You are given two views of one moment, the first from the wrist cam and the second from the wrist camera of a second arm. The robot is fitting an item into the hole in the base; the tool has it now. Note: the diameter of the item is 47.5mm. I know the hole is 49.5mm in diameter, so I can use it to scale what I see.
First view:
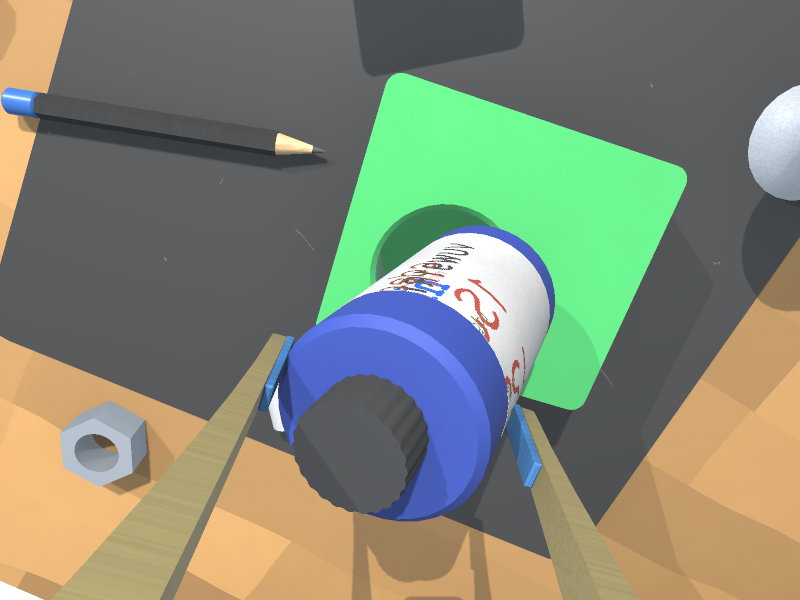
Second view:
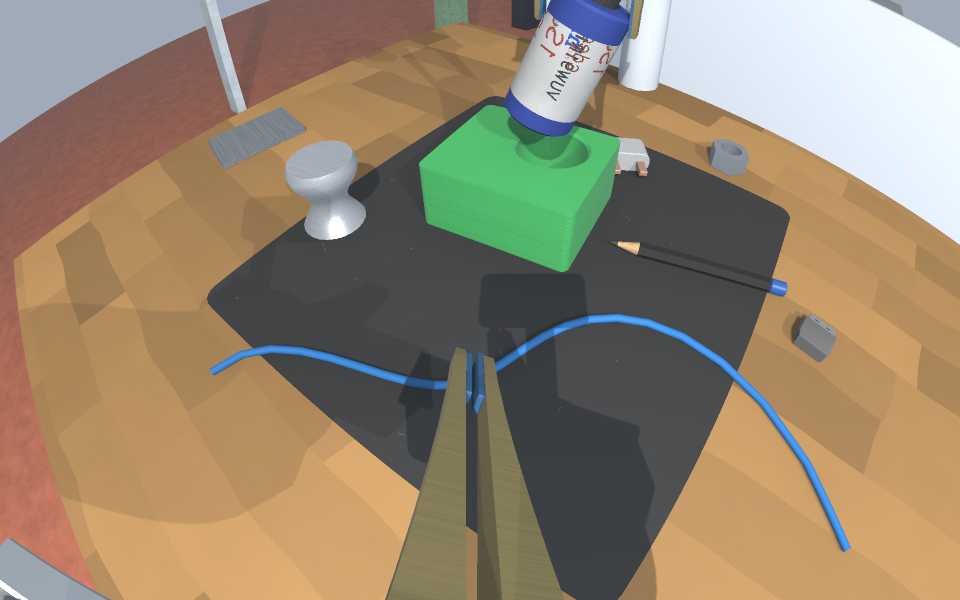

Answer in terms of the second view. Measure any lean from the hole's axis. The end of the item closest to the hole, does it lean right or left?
It leans left.
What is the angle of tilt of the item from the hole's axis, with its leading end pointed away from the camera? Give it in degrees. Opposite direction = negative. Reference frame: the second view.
+1
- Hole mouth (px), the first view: [443, 277]
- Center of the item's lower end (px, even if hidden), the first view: [482, 295]
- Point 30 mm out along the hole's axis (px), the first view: [448, 304]
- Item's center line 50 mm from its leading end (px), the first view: [433, 354]
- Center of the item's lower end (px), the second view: [537, 115]
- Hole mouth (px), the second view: [552, 146]
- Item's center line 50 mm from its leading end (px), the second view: [569, 52]
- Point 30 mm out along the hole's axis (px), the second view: [555, 107]
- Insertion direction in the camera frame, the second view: [0.03, 0.66, 0.75]
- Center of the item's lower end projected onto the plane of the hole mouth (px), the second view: [535, 145]
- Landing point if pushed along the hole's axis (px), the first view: [474, 275]
